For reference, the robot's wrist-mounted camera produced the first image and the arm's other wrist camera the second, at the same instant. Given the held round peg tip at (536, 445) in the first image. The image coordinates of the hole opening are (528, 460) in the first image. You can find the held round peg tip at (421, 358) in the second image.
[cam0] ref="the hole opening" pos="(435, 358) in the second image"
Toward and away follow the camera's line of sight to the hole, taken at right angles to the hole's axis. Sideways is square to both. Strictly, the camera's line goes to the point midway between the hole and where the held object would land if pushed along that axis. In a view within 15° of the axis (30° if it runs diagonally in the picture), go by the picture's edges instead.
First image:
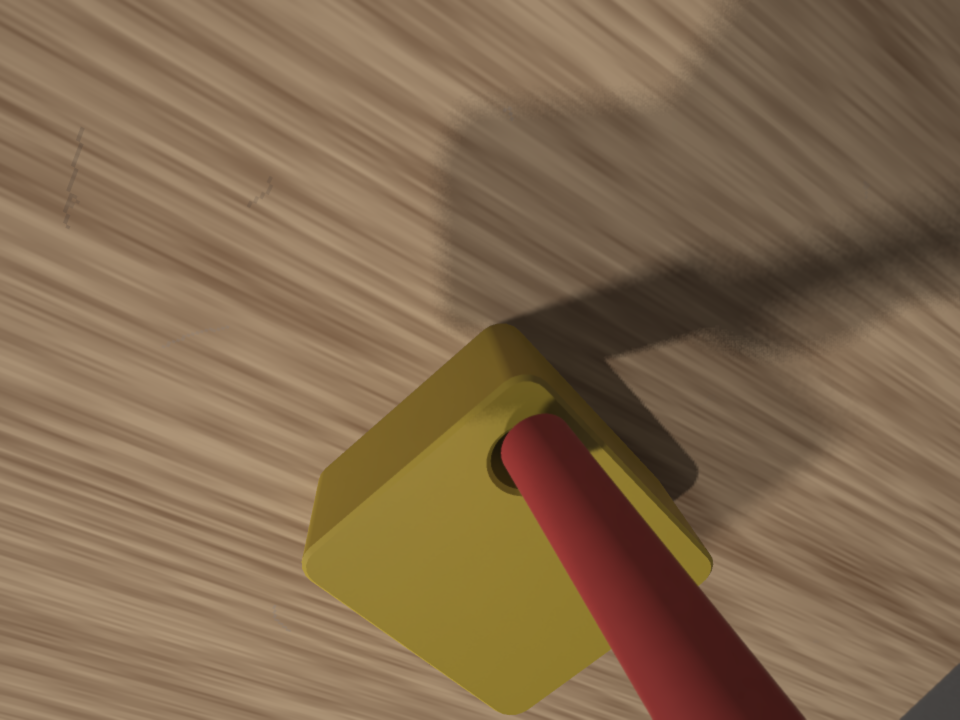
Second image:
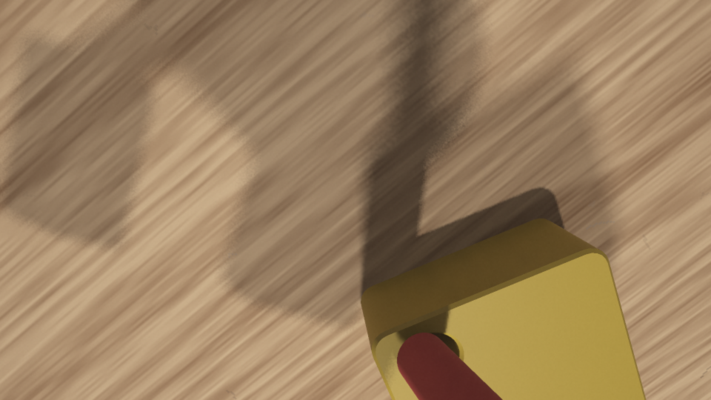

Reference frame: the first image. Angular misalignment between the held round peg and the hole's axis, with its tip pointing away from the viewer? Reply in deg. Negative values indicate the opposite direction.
-8
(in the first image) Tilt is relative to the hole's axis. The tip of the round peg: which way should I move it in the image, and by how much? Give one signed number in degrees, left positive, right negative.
-8°
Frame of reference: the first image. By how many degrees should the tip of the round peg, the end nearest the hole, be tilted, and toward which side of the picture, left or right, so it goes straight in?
8° to the right
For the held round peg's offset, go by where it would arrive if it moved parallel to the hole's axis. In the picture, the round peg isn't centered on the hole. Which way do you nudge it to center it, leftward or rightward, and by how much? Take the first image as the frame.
Leftward, 2.7 mm
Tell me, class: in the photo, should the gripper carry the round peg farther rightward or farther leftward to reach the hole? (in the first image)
It should carry it farther leftward.
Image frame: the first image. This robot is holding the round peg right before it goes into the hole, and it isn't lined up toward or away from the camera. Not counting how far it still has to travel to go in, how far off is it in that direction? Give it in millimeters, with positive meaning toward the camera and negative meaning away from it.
+4.9 mm
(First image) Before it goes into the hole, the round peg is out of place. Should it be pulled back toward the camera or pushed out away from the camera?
Pushed out
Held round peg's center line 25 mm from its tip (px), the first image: (593, 528)
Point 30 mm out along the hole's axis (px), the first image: (563, 556)
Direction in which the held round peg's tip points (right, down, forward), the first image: [-0.30, -0.43, 0.85]
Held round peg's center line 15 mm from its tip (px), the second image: (442, 382)
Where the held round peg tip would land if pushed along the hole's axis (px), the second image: (419, 351)
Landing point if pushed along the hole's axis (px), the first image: (533, 437)
